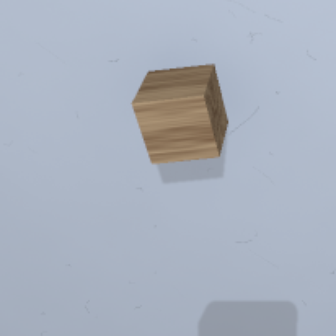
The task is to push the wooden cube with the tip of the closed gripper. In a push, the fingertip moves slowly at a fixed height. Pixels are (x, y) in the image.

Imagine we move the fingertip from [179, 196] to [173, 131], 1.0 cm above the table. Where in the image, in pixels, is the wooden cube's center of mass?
[183, 113]

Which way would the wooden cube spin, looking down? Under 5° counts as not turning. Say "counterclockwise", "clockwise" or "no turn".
clockwise
